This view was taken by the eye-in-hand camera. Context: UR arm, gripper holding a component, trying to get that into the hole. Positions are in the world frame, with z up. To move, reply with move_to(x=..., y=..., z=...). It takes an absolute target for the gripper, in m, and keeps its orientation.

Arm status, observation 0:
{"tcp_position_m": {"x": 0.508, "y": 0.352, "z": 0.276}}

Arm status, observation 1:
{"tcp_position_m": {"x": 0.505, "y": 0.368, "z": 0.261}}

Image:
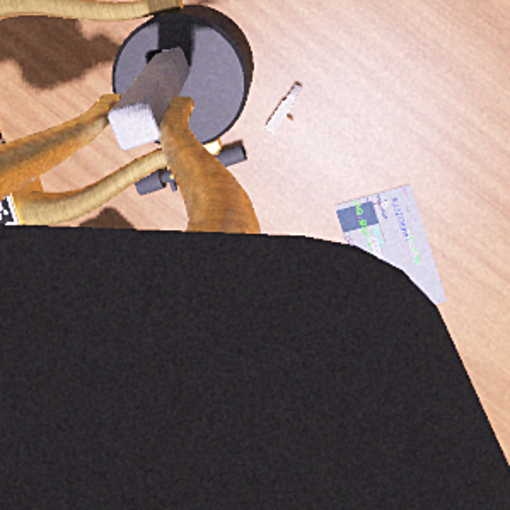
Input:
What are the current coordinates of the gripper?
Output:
{"x": 0.505, "y": 0.368, "z": 0.261}
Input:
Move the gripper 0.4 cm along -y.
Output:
move_to(x=0.505, y=0.364, z=0.261)
